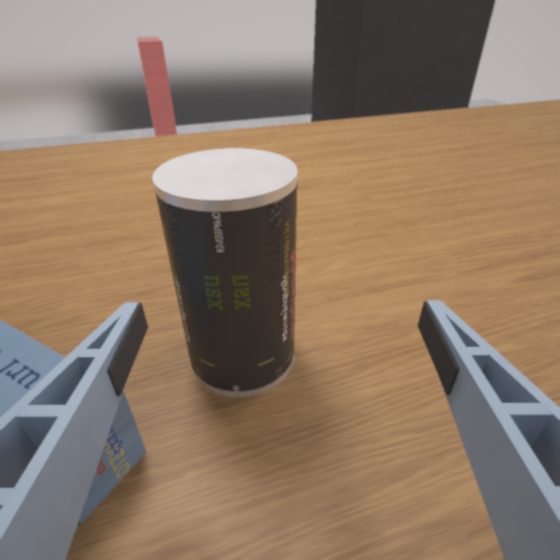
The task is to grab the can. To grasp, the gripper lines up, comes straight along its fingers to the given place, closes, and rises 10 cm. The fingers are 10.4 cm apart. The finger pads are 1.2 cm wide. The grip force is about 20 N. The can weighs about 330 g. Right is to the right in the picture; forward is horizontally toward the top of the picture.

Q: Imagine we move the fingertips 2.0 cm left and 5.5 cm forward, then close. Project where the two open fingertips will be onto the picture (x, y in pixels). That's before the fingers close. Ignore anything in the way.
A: [135, 242] and [346, 240]

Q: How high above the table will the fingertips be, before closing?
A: 8.9 cm

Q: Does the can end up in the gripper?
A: Yes

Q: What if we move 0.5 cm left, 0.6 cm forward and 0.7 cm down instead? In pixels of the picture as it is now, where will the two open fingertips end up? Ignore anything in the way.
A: [140, 318] and [400, 317]

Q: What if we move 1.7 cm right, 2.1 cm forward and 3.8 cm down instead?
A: [208, 346] and [425, 344]
